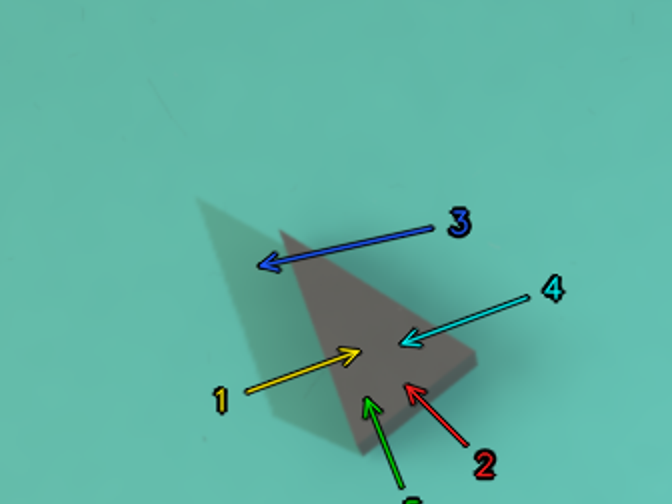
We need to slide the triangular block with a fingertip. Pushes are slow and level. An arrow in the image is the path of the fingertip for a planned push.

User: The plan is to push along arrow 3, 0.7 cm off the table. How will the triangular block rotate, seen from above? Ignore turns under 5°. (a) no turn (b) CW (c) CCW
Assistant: c
